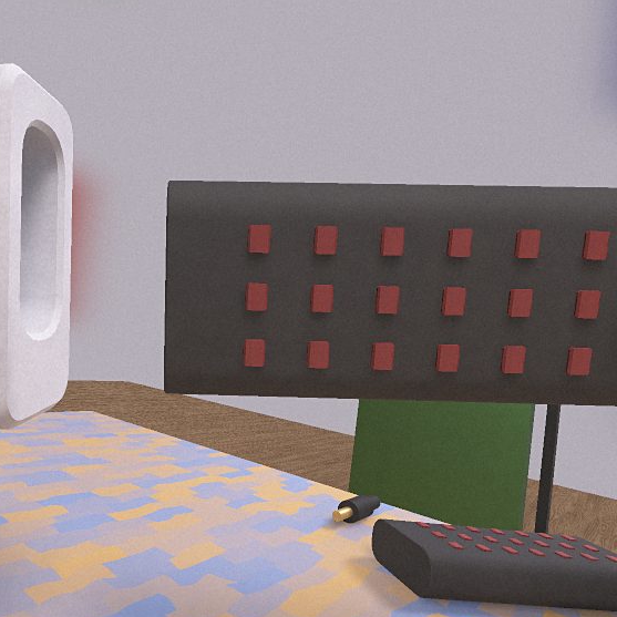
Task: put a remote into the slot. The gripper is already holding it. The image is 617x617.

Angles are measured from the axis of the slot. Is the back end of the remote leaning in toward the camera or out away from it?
away

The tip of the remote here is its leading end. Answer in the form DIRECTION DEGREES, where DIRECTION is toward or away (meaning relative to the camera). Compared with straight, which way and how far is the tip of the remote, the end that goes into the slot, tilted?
toward 9.4

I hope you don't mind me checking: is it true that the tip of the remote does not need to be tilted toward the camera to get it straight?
Yes

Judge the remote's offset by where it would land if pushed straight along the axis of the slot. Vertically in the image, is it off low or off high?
Low

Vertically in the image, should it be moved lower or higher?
Higher

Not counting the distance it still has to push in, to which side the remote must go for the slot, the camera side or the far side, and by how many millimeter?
To the far side, 1 mm.

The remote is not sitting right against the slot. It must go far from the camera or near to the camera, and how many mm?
Far from the camera, by 1 mm.
